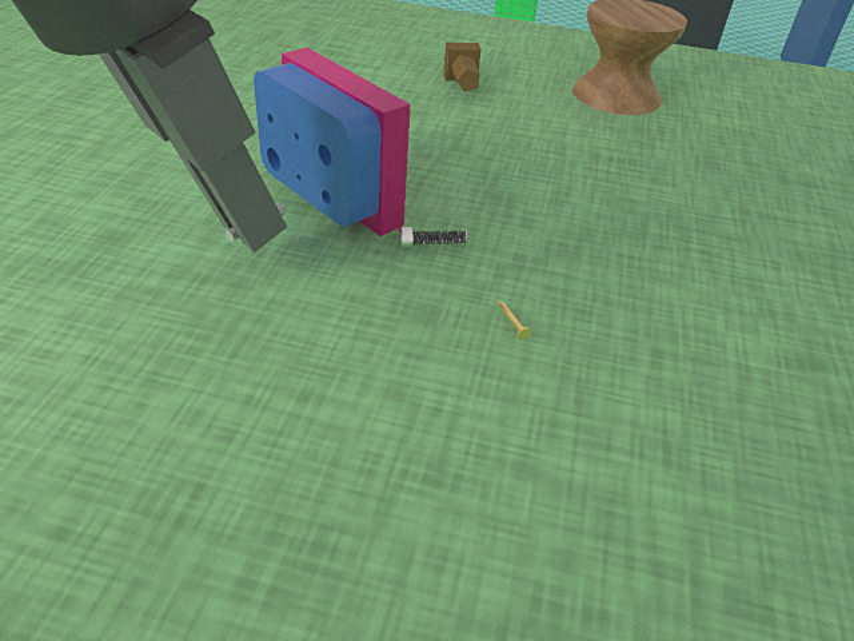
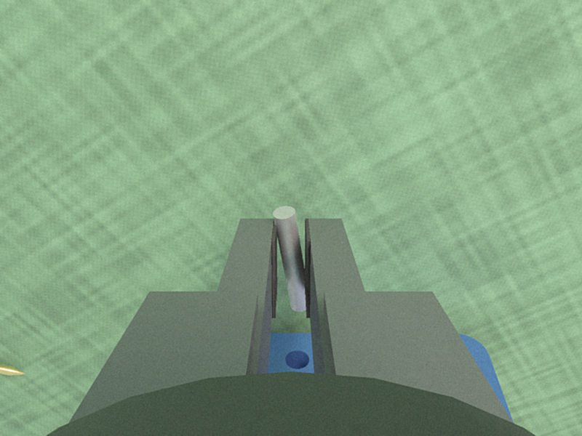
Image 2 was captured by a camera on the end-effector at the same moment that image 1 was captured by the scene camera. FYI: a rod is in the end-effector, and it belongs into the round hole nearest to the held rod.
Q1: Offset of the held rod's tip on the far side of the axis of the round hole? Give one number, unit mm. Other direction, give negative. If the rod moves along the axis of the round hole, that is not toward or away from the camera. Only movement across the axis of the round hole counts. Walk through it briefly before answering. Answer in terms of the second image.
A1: The second image: leading end at (300, 304), round hole at (297, 359)
The first image: leading end at (282, 209), round hole at (326, 197)
Let g be the gap along the axis, d the offset away from the second image's camera, and s the offset to the right in the second image
s ≈ 0.9 mm
In the second image it looks 16.6 mm out along the axis: 0.66 g + 0.75 d = 16.6
In the first image it looks -2.6 mm across the axis (down is positive): 0.78 d - 0.62 s = -2.6
Solving: g = 28.1 mm, d = -2.6 mm
=> -2.6
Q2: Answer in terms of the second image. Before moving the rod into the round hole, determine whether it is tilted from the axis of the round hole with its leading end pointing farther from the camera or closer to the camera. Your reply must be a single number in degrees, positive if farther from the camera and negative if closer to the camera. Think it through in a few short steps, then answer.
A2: Leading end at (300, 304)
30 mm back along its center line: (286, 226)
If it were straight, that would be at (301, 226)
The difference has a component of 0.1 px farther from the camera
At about 2.08 px/mm, that's 0.1 / 2.08 = 0.0 mm
Its tail end leans asin(0.0 / 30) = 0° that way
=> 0
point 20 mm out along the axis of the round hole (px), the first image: (296, 209)
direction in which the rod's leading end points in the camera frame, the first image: [0.63, -0.48, 0.60]
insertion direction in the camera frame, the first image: [0.73, -0.41, 0.54]
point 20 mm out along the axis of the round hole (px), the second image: (297, 317)
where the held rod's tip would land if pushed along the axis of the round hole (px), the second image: (299, 365)
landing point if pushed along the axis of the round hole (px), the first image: (325, 192)
